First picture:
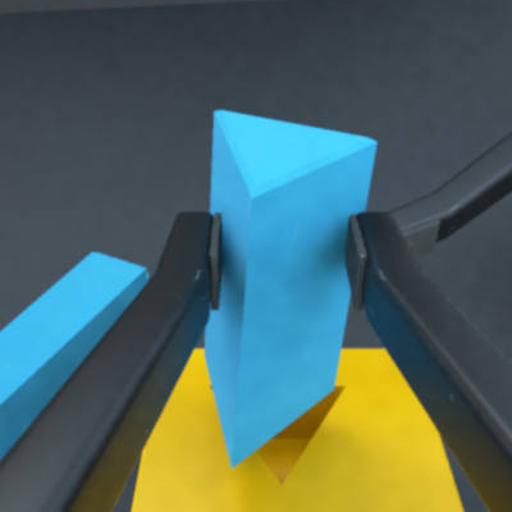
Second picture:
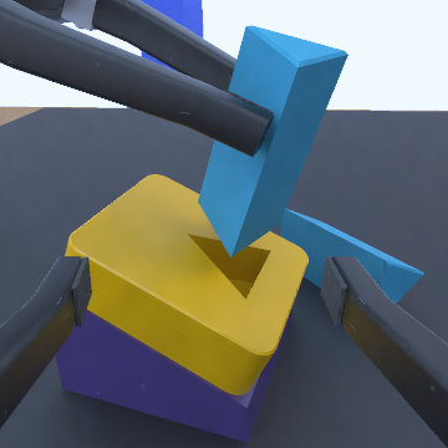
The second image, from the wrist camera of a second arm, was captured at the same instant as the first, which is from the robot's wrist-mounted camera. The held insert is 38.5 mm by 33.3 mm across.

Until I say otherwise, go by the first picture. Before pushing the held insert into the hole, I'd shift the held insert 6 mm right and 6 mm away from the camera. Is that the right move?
Not yet. Swing the held insert's tail end 4° left and 5° away from the camera, pivoting on its tip. Turn it 16° counterclockwise, as seen from its tail end. Then make that move, and push it straight in.
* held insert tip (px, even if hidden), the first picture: x=256, y=404
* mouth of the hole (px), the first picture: x=278, y=415
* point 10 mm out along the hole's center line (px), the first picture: x=279, y=388
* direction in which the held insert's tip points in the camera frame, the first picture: [-0.07, 0.87, 0.49]
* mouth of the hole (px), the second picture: x=235, y=259
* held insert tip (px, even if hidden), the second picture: x=235, y=228
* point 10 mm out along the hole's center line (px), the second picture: x=243, y=242
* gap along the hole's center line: 10 mm
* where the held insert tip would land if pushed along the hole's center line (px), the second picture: x=227, y=246
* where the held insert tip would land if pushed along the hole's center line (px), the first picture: x=256, y=432
